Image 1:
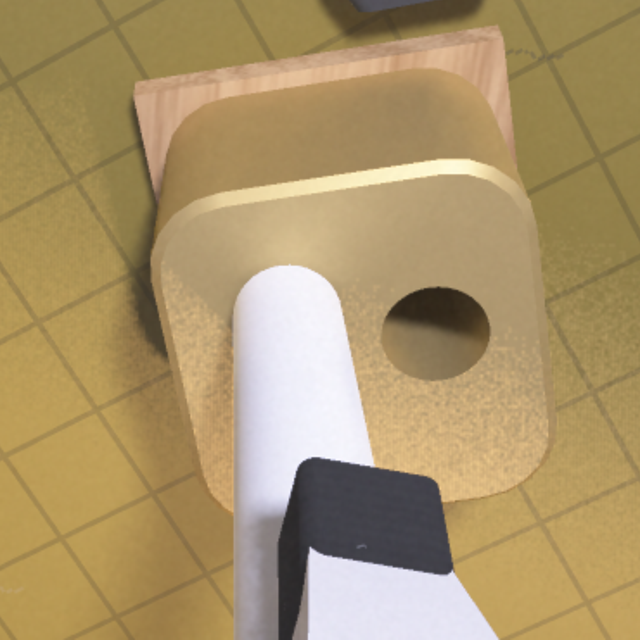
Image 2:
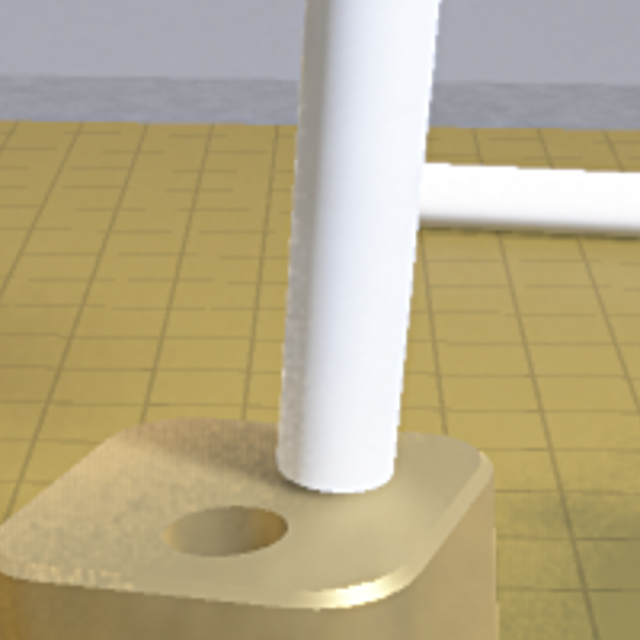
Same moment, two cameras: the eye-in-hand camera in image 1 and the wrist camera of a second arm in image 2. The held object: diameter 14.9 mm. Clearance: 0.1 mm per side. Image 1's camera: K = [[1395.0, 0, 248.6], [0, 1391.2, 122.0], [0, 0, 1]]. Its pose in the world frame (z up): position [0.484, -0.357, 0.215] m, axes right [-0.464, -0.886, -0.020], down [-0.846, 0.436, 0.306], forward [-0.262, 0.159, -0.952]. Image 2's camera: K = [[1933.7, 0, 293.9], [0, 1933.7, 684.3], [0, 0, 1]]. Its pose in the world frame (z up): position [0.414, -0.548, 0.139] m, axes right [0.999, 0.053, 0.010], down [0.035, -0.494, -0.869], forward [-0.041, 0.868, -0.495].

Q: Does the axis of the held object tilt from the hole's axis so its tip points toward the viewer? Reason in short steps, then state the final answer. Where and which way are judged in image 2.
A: If it were straight, the held object would be seen about 69° from end-on
It's seen about 63° from end-on
Its back end leans 69 - 63 = 6° toward the viewer, so its tip points away from the viewer
Final answer: no
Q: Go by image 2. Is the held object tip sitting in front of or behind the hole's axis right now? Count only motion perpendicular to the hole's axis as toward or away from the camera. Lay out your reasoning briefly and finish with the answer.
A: Image 2: tip at (334, 464), hole at (225, 530)
Image 1: tip at (287, 316), hole at (435, 334)
Let g be the gap along the axis, d the offset away from image 2's camera, and s the offset to the right in image 2
s ≈ 14.2 mm
In image 2 it looks 7.1 mm out along the axis: 0.92 g + 0.39 d - 0.01 s = 7.1
In image 1 it looks -19.2 mm across the axis (right is positive): -0.95 d - 0.33 s = -19.2
Solving: g = 1.4 mm, d = 15.3 mm
Final answer: behind
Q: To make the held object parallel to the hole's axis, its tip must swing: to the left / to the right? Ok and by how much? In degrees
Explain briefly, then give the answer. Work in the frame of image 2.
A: Tip at (334, 464)
50 mm back along its center line: (366, 70)
If it were straight, that would be at (309, 60)
The difference has a component of 54.1 px to the right
At about 8.73 px/mm, that's 54.1 / 8.73 = 6.2 mm
Its back end leans asin(6.2 / 50) = 7° that way, so its tip points to the left
Final answer: right, 7°
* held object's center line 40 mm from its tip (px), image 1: (301, 451)
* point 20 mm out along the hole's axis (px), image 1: (454, 417)
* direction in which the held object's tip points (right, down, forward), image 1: [-0.01, -0.23, 0.97]
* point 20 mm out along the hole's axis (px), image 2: (211, 372)
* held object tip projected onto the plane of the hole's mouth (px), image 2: (335, 474)
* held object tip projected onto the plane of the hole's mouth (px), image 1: (287, 311)
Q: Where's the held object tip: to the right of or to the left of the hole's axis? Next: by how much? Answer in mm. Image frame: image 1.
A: left, 19.9 mm
